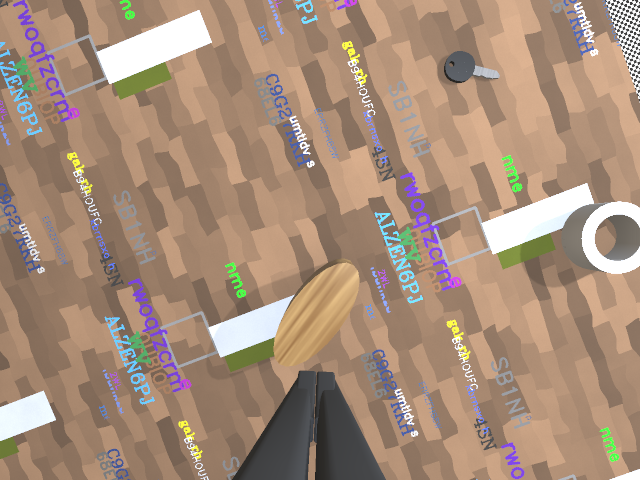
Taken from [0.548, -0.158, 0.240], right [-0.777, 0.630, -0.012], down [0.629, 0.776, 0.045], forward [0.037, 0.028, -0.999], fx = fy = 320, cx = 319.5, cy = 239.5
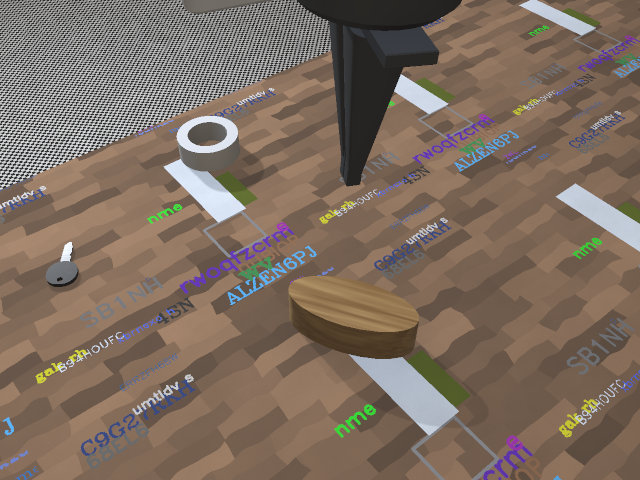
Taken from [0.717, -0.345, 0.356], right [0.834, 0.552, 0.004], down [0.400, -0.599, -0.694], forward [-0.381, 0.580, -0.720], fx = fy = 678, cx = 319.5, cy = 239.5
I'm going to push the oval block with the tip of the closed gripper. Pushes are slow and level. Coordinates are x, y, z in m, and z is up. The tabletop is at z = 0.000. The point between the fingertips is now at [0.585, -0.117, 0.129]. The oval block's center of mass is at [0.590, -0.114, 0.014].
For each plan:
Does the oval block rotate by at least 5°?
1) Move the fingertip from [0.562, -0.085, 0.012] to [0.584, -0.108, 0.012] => No.
